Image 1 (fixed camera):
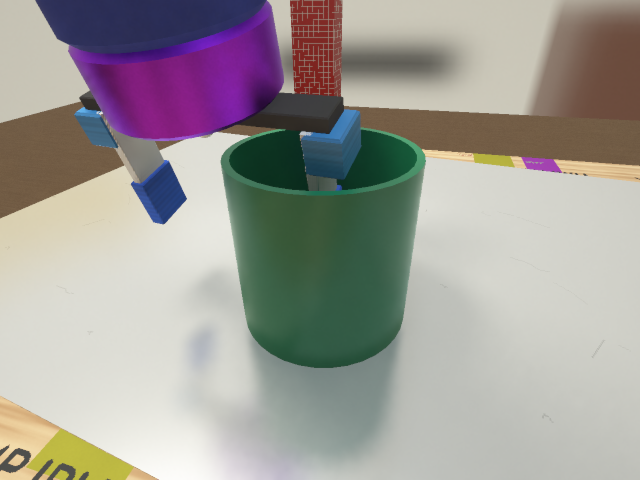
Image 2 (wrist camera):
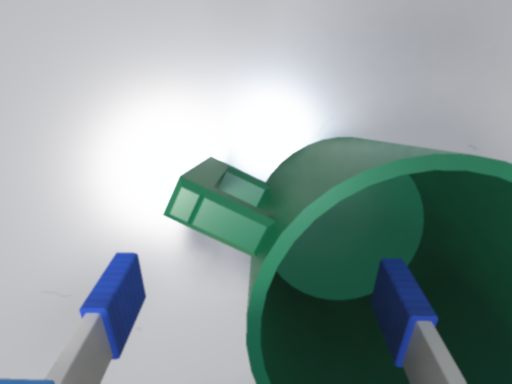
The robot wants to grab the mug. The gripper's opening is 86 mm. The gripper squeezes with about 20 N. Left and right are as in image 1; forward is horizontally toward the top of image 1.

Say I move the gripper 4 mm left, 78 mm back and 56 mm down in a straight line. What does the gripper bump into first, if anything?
The mug
